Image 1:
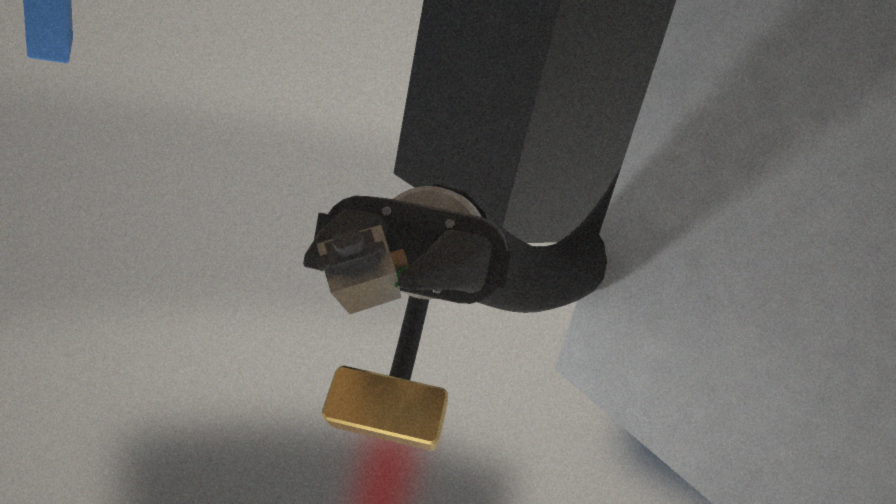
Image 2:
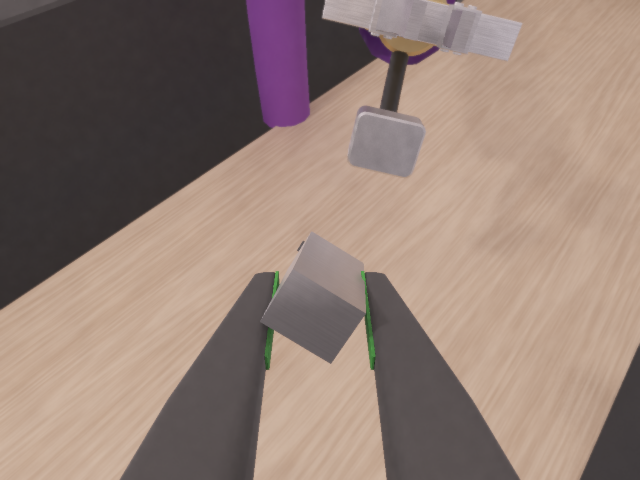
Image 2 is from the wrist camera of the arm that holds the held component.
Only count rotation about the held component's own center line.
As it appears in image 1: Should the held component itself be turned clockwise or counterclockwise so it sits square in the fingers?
clockwise
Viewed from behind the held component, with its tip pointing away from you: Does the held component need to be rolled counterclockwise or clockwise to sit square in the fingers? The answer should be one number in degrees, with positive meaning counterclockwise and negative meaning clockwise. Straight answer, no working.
31
